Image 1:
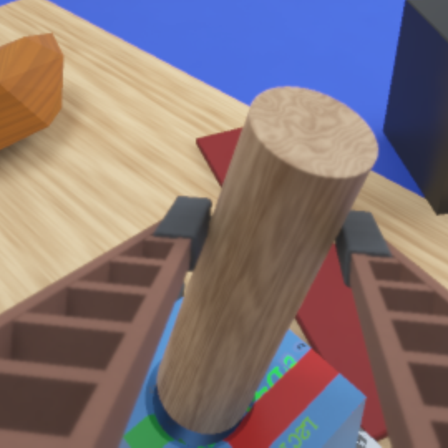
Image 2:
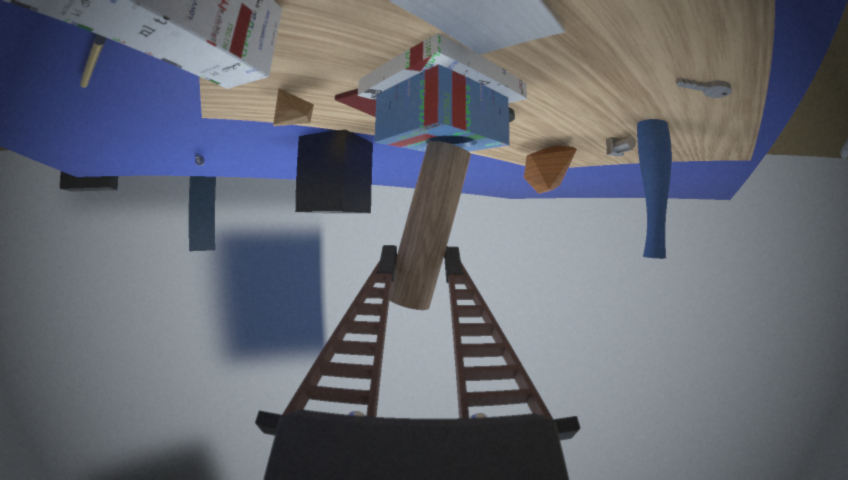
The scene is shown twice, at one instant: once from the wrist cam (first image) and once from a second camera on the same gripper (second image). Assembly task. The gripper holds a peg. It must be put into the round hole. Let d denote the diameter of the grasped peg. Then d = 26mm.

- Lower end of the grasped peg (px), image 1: (204, 382)
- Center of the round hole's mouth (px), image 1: (200, 391)
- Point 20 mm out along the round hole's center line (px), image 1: (199, 346)
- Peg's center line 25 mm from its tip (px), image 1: (227, 328)
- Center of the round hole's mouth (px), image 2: (451, 142)
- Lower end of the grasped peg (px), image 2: (449, 149)
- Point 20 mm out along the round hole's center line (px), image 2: (451, 175)
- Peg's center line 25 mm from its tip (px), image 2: (438, 190)
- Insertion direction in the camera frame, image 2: [0.02, -1.00, -0.06]
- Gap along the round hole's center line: 4.4 mm
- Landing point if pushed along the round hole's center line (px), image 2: (449, 141)
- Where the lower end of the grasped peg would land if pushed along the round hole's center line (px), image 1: (204, 392)
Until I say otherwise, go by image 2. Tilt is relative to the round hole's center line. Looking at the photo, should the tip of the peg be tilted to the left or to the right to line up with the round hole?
To the left.
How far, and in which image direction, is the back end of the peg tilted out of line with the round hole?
14° to the left
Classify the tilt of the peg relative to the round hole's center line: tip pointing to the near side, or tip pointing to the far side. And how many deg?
2 degrees to the far side
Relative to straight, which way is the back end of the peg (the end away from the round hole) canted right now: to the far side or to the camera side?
Camera side
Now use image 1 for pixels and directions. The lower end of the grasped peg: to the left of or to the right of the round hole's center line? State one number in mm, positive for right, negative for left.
1.1
